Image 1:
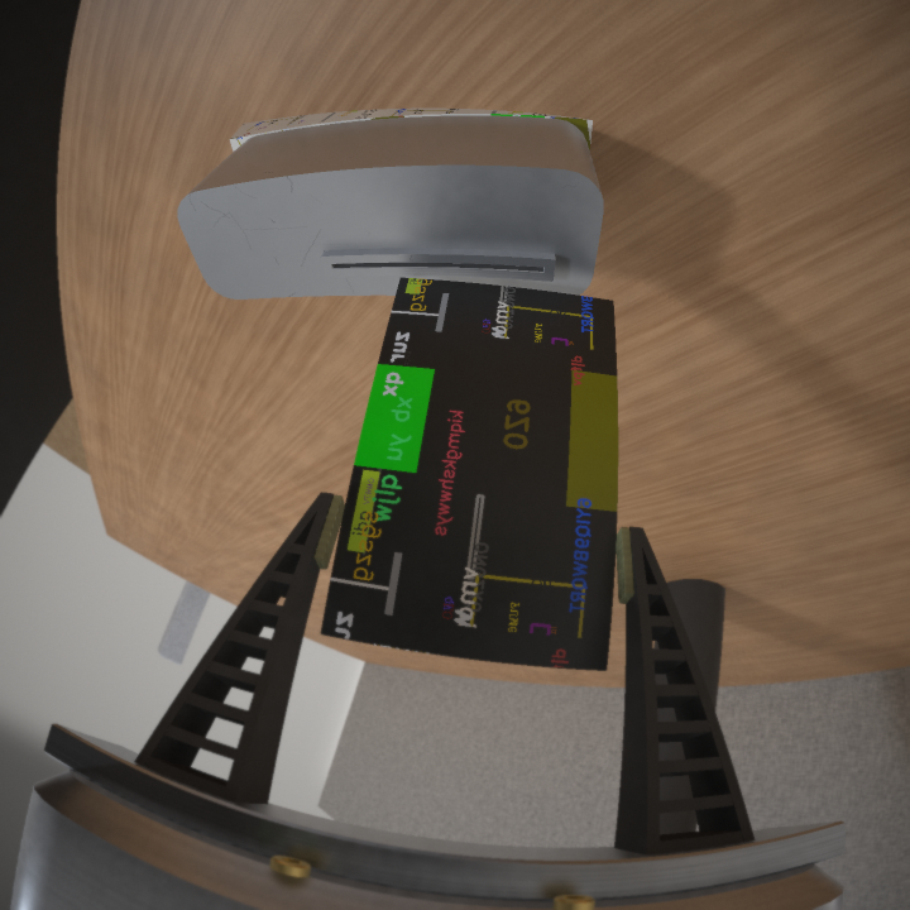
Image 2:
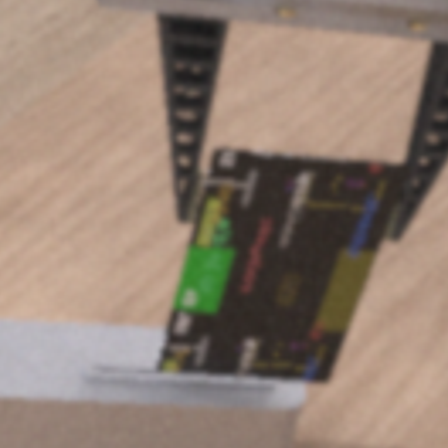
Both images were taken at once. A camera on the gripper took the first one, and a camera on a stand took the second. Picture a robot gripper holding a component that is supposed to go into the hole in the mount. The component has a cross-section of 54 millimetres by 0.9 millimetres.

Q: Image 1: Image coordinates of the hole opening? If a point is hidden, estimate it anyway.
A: (434, 265)
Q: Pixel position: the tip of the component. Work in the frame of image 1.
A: (507, 286)
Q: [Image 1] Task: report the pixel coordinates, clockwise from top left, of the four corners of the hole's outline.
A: (335, 264), (539, 267), (539, 271), (336, 268)
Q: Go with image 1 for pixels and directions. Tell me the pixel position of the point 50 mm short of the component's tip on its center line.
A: (486, 475)
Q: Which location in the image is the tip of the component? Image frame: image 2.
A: (242, 377)
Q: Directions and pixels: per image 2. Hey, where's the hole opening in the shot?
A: (179, 372)
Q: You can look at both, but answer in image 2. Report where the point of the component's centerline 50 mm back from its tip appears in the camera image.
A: (281, 256)
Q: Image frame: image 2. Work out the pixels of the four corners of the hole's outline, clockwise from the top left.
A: (94, 367), (261, 375), (262, 378), (95, 370)
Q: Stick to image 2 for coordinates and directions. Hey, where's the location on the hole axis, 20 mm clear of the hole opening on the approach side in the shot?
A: (192, 318)
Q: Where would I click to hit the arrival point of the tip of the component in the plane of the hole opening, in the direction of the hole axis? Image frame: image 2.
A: (240, 384)
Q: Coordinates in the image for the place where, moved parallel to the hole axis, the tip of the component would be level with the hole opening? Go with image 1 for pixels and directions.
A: (507, 281)
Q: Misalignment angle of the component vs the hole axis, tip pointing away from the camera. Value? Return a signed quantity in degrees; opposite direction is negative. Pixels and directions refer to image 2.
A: +10
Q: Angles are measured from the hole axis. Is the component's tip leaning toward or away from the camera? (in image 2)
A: It's leaning away from the camera.
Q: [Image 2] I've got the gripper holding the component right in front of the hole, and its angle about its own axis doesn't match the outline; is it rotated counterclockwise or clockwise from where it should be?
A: It's rotated 3° clockwise from where it should be.
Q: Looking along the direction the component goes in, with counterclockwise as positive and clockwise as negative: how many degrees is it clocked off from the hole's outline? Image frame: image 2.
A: -3°
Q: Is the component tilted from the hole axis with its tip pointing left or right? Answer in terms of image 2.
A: left
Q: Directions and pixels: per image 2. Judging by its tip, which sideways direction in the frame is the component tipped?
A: Left
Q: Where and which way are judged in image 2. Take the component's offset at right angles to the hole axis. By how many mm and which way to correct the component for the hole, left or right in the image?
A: 19 mm left
